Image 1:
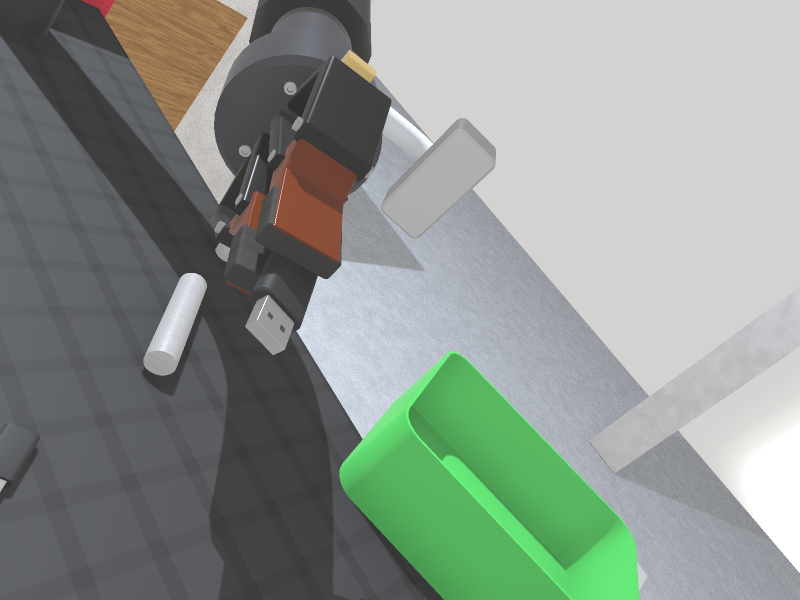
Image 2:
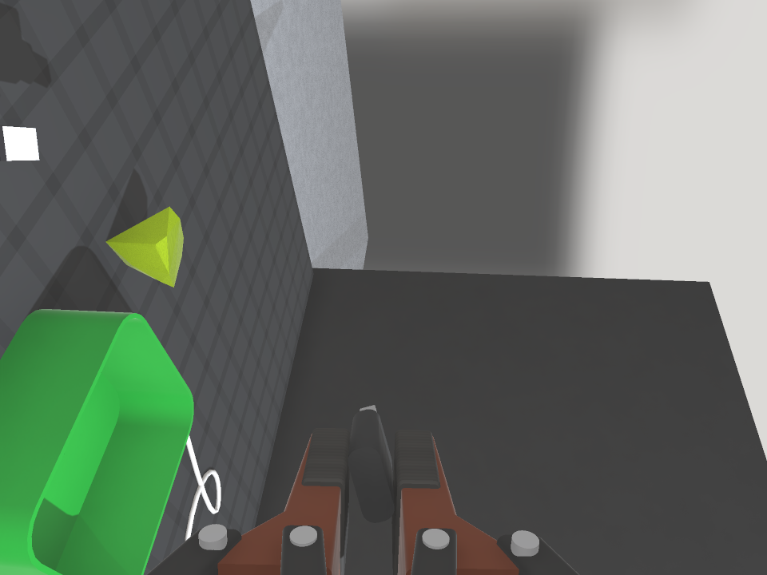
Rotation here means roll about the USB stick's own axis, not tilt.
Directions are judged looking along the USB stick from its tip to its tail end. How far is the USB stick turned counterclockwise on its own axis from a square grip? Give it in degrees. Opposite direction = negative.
-17
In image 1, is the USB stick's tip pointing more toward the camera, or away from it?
Toward
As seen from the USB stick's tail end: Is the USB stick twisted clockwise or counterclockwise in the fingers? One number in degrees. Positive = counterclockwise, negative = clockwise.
17
